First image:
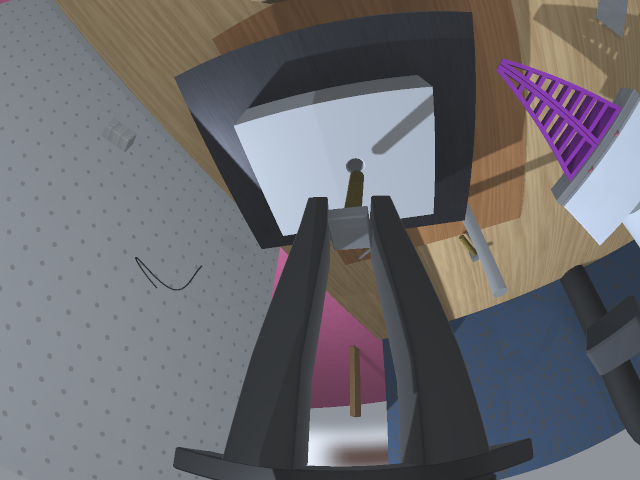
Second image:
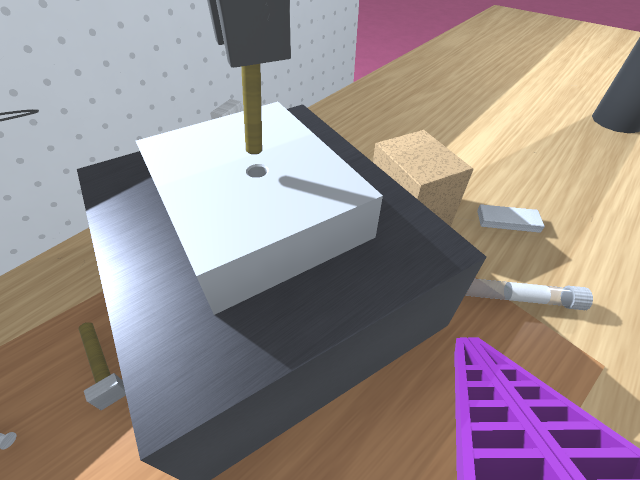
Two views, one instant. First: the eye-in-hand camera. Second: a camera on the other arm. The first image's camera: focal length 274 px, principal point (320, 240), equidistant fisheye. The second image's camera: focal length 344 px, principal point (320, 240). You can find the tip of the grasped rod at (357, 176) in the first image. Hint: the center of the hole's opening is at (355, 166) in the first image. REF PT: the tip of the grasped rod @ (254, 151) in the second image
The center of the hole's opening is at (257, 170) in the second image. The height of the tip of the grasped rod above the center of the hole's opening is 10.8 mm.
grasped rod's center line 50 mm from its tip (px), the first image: (350, 229)
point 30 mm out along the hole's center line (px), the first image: (359, 197)
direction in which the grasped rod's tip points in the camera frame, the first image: [0.17, -0.61, 0.77]
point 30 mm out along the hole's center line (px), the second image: (247, 113)
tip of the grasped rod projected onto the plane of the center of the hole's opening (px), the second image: (257, 170)
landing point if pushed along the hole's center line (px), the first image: (355, 166)
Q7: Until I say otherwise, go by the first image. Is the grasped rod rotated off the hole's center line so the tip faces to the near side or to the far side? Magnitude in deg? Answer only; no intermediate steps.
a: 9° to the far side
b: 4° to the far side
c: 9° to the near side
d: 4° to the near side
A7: a
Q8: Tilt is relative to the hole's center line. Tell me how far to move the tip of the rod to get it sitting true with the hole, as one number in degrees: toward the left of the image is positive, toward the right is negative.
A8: 6°
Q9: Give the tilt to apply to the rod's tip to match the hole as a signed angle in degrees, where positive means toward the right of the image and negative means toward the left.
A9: -6°
